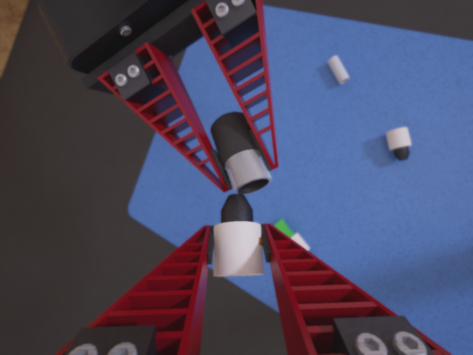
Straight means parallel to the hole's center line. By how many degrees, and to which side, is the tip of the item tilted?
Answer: 16° to the right
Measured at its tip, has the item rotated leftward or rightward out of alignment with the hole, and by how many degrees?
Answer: Rightward, 16°
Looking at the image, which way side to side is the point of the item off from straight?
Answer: Right
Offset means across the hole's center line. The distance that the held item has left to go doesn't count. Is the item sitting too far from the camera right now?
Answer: No
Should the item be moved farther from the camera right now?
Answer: Yes
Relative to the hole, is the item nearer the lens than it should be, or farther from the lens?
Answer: Nearer
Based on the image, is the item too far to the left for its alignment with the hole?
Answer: Yes
